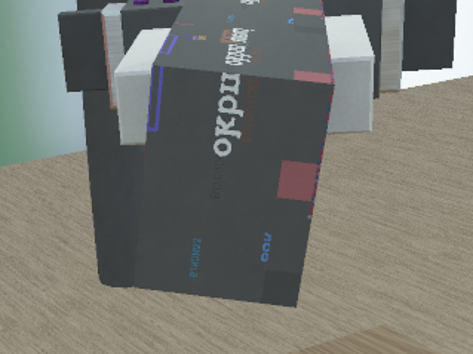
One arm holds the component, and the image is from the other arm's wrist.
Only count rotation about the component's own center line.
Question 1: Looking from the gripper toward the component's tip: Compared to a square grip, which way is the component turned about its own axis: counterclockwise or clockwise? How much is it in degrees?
9° counterclockwise

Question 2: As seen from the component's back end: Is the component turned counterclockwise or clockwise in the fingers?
counterclockwise

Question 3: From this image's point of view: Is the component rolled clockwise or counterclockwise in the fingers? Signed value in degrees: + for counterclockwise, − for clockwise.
-9

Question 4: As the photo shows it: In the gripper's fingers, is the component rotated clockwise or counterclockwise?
clockwise
